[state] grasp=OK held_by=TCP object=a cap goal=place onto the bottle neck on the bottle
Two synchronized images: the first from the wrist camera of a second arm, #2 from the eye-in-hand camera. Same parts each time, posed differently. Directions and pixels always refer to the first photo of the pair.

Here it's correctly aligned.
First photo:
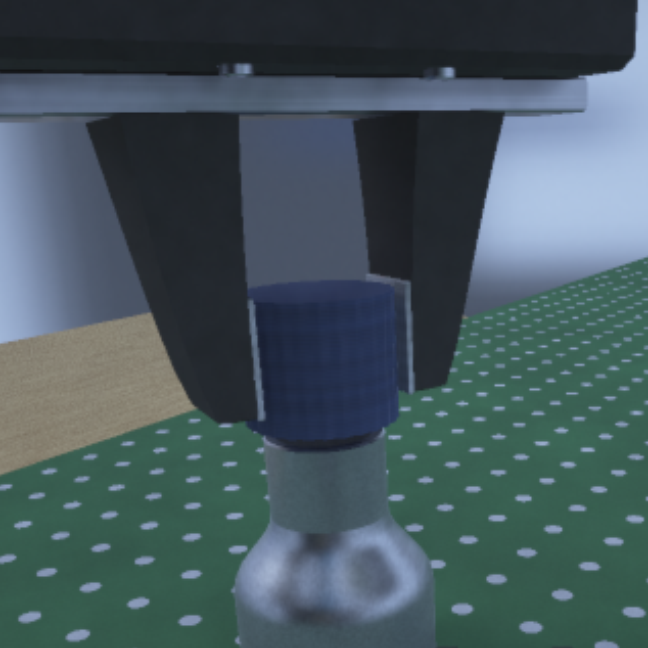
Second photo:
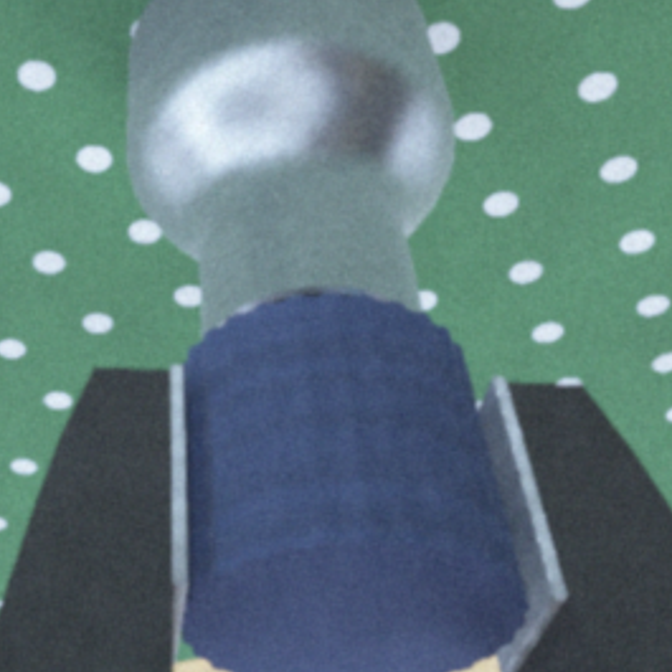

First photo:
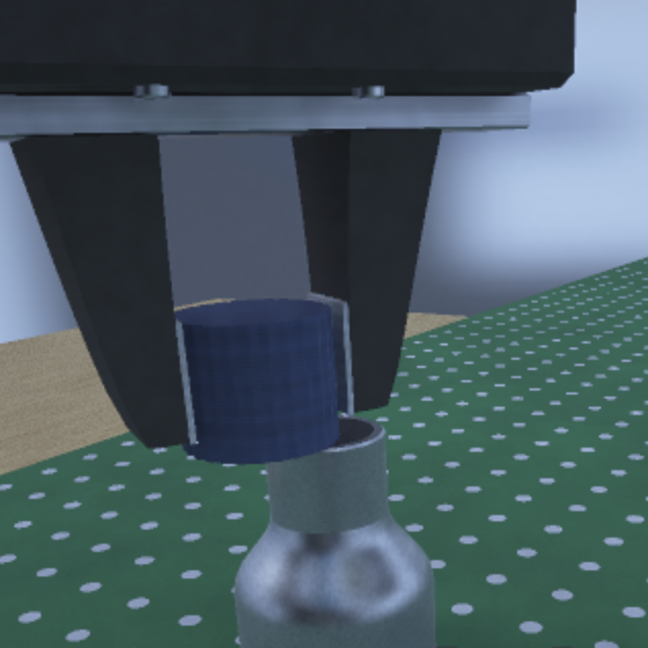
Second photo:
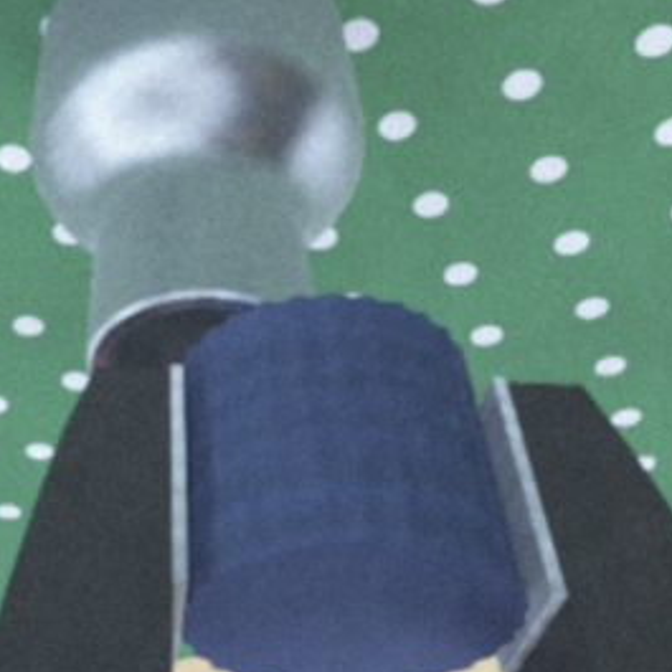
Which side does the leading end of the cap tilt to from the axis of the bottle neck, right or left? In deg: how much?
0°
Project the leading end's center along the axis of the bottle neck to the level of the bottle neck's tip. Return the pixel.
(262, 439)
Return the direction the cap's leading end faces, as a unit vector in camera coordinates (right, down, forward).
[0.03, 0.93, 0.35]

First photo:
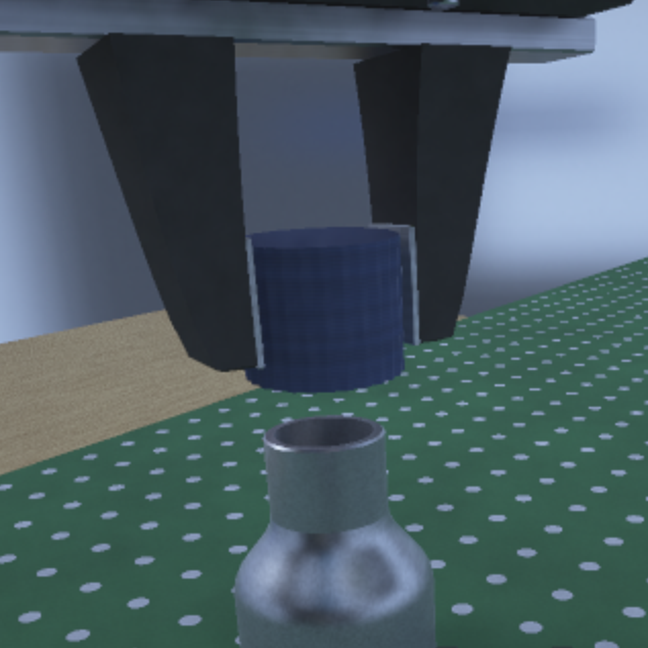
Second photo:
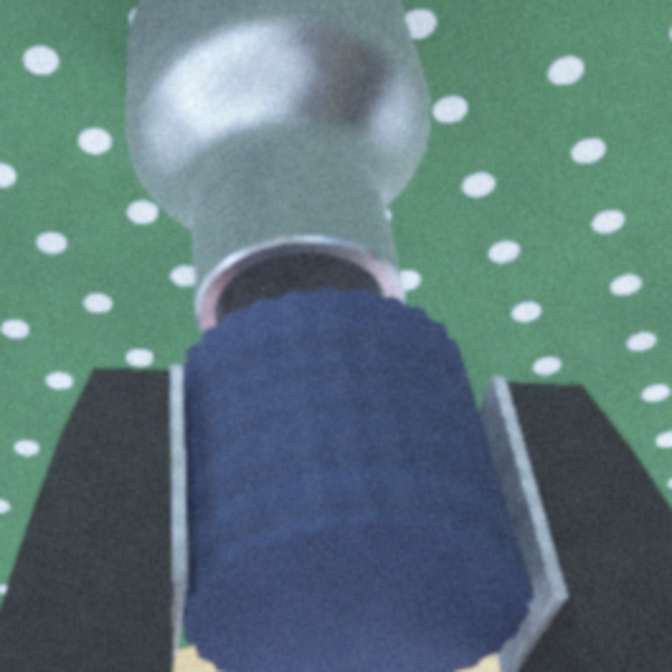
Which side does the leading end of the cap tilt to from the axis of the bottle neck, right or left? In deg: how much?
0°
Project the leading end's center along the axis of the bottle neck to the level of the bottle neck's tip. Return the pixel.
(330, 435)
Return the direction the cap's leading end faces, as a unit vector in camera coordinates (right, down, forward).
[0.03, 0.92, 0.39]
